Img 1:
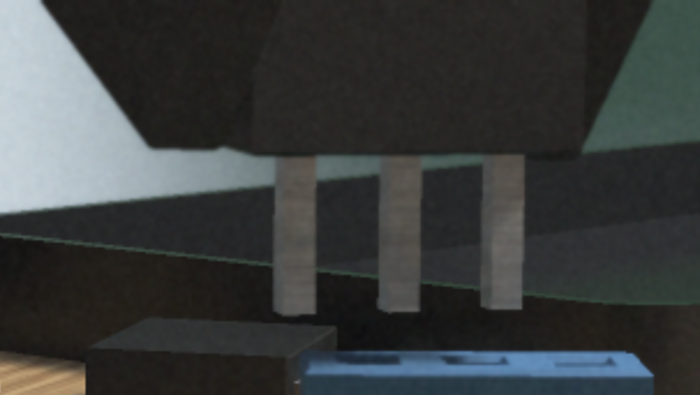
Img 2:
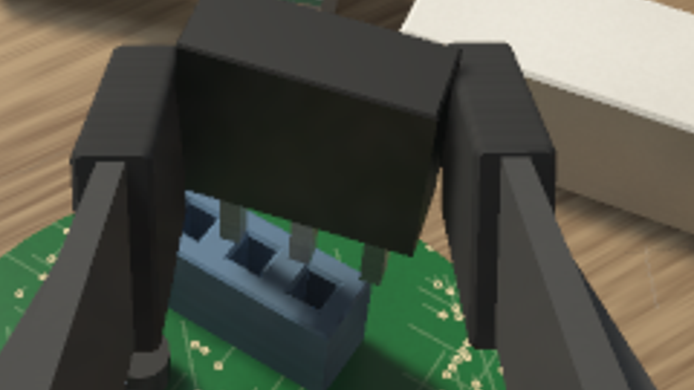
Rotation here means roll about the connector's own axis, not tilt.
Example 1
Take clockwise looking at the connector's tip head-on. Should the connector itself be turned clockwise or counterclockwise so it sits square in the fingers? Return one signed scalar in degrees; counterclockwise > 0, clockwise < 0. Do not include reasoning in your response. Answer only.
-18

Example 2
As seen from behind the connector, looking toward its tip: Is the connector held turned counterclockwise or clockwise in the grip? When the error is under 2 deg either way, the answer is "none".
Clockwise

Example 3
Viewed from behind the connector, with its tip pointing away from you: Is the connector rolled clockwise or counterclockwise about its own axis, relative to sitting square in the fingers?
Clockwise
